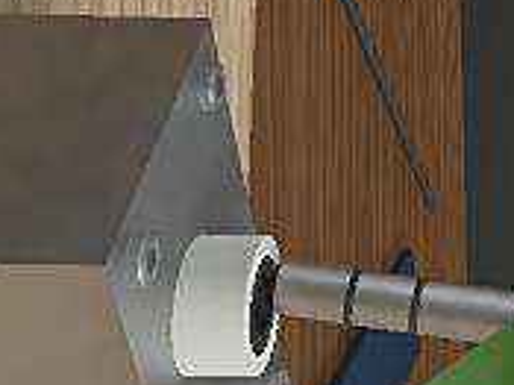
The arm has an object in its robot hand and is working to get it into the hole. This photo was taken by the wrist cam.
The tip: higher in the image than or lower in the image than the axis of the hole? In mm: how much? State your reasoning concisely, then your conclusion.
Tip at [273, 284], hole at [263, 305]
Gap along the axis ≈ 0.4 mm
Pushed straight in, it lands at [269, 284]
Its miss has a component of 21.2 px toward the top of the picture
Scale that way ≈ 9.04 px/mm
Offset = 21.2 / 9.04 = 2.3 mm
=> 2.3 mm higher

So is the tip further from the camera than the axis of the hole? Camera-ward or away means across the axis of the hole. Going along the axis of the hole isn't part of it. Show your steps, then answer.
Tip at [273, 284], hole at [263, 305]
Gap along the axis ≈ 0.4 mm
Pushed straight in, it lands at [269, 284]
Its miss has a component of 4.8 px further from the camera
Scale that way ≈ 2.25 px/mm
Offset = 4.8 / 2.25 = 2.1 mm
=> yes

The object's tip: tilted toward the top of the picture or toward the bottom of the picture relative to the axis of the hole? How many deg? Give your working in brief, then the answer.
Tip at [273, 284]
20 mm back along its center line: [444, 309]
If it were straight, that would be at [446, 287]
The difference has a component of 21.8 px toward the bottom of the picture
At about 8.92 px/mm, that's 21.8 / 8.92 = 2.4 mm
Its rear end leans asin(2.4 / 20) = 7° that way, so its tip points toward the top of the picture
=> 7° up
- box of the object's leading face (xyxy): [267, 264, 279, 303]
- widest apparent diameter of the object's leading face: 40 px
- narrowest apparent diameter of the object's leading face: 9 px
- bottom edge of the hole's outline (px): [260, 336]
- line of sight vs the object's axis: 77°
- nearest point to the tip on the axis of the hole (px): [266, 305]
